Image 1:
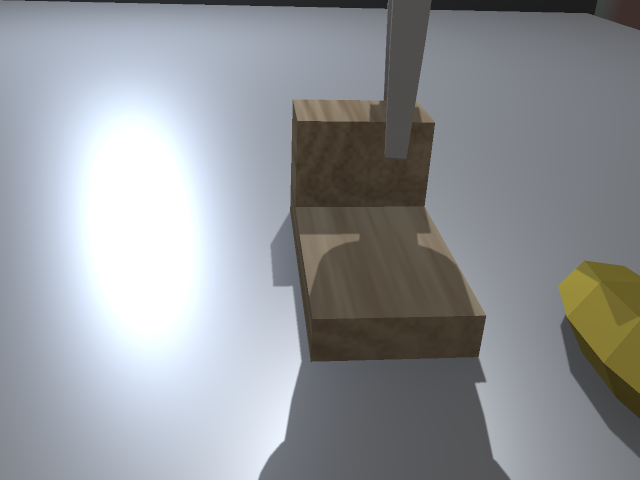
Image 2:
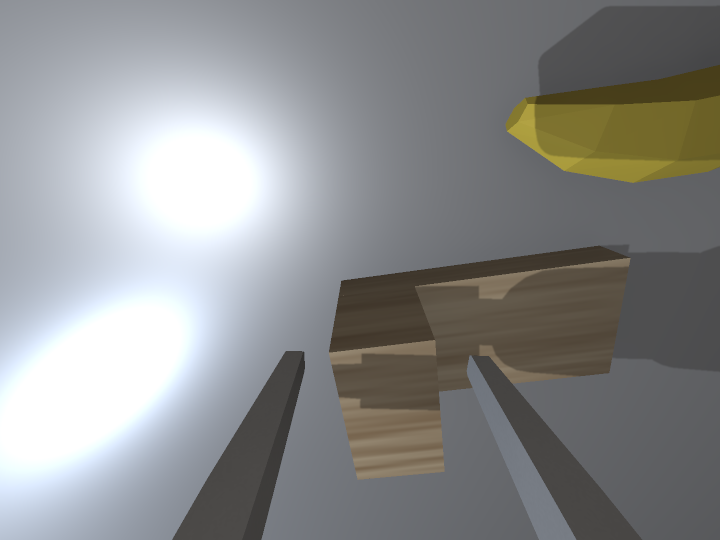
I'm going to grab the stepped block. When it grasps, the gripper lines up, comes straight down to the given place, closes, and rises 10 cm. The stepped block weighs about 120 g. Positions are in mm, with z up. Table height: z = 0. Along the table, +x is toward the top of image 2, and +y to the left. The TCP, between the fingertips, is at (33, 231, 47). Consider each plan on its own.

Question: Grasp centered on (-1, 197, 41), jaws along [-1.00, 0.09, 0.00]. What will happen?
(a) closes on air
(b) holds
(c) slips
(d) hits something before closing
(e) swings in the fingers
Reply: a

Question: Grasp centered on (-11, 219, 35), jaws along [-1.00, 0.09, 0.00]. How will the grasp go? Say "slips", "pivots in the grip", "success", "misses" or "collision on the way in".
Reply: collision on the way in

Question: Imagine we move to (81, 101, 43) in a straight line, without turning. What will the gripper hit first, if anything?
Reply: The stepped block

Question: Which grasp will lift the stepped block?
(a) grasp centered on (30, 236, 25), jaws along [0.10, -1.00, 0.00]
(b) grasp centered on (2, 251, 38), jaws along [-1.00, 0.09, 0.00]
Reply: (a)

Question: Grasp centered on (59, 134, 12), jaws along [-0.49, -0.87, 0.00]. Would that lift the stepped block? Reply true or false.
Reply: false
